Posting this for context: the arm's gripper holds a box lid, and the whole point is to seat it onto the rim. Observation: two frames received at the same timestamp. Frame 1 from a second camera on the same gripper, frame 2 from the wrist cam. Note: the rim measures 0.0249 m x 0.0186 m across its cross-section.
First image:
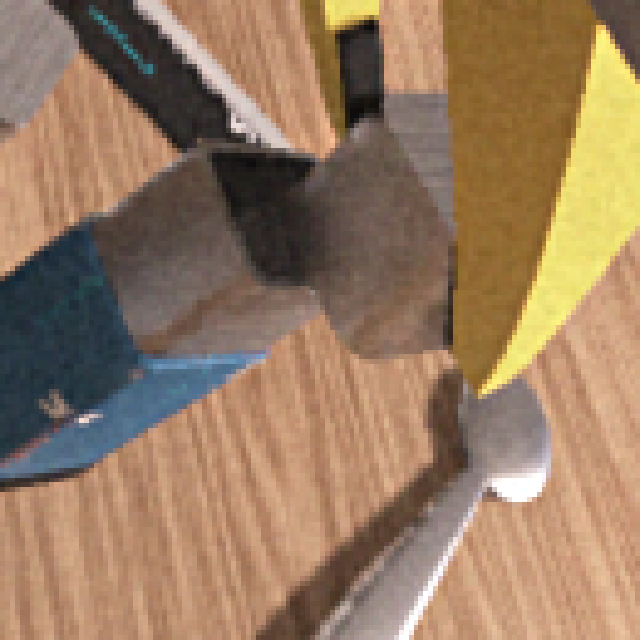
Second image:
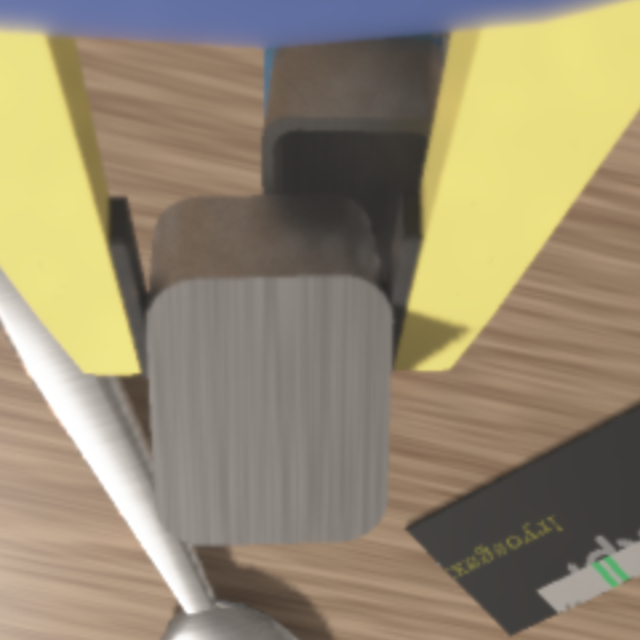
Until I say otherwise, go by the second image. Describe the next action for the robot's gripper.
Swing the box lid's rear end 5 degrees to the left and 10 degrees away from the viewer, pivoting on its leading end. Shift the box lid 8.4 mm to the right and 10.8 mm toward the viewer. Then guide it straight on.
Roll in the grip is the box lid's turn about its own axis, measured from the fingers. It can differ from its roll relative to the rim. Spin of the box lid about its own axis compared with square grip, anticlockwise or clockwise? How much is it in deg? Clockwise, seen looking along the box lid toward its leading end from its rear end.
0 degrees
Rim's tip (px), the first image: (289, 214)
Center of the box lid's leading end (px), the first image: (388, 270)
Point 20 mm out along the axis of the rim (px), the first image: (421, 126)
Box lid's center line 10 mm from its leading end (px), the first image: (441, 223)
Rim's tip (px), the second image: (352, 225)
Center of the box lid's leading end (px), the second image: (263, 321)
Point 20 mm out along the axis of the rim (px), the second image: (347, 339)
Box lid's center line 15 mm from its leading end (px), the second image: (268, 389)
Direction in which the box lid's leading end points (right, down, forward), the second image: [-0.02, -0.46, 0.89]
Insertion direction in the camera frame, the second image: [0.08, -0.59, 0.80]
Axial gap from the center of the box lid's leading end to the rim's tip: 3.2 mm
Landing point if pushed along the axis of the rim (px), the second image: (265, 304)
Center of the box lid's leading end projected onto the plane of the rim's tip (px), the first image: (368, 283)
